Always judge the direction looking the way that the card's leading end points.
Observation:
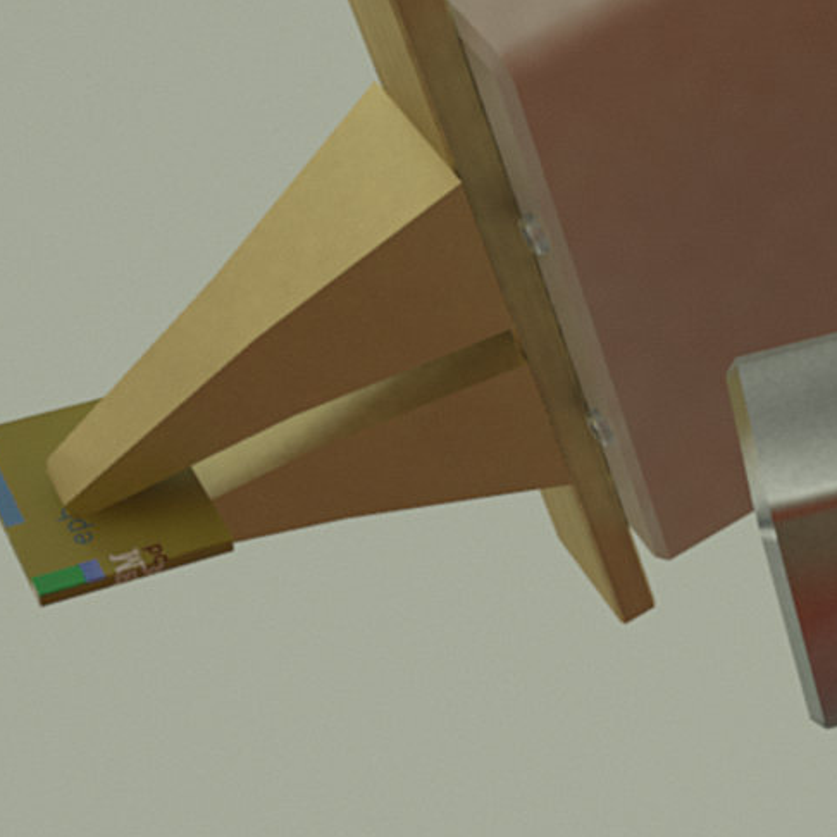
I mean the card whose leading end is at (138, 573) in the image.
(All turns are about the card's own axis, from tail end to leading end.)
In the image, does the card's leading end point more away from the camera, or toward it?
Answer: toward
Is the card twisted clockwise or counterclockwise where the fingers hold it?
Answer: counterclockwise
